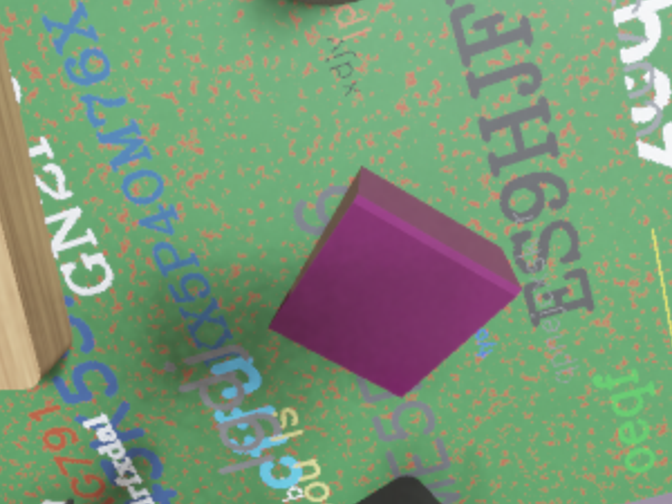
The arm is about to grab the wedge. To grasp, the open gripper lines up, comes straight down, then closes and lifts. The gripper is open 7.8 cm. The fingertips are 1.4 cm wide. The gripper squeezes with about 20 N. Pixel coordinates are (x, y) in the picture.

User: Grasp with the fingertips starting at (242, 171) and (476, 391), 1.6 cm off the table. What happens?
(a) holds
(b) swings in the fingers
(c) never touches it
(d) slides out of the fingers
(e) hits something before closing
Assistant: a
